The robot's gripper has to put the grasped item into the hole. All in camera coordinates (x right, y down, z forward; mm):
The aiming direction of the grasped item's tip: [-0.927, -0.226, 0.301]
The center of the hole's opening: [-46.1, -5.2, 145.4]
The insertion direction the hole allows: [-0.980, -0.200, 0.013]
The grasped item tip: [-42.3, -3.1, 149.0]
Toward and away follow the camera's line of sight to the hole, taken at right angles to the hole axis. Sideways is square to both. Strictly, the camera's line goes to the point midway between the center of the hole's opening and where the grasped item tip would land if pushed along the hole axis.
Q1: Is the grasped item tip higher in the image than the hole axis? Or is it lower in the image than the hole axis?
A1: lower
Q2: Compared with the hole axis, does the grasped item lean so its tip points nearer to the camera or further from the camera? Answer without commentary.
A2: further
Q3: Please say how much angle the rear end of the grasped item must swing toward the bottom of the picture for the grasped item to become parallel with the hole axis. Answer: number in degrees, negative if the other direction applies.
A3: -2.6
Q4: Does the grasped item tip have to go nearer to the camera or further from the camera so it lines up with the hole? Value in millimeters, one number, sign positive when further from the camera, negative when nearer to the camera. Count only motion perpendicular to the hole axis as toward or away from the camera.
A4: -3.7
